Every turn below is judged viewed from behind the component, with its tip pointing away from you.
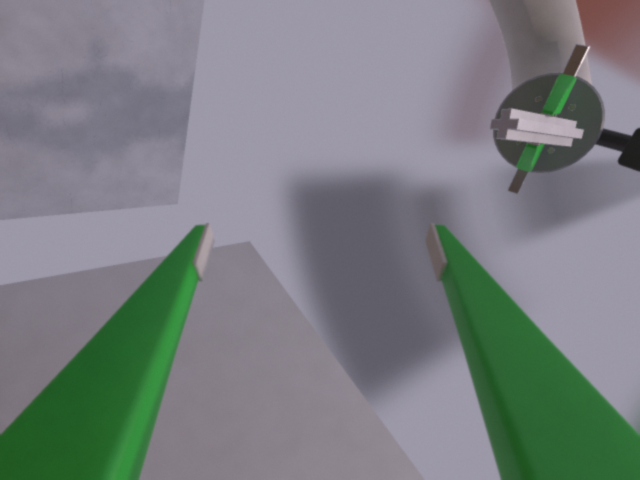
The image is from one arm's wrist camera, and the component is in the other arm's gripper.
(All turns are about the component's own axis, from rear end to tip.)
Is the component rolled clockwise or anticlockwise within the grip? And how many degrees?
clockwise, 15°

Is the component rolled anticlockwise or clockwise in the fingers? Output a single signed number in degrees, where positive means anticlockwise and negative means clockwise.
-15
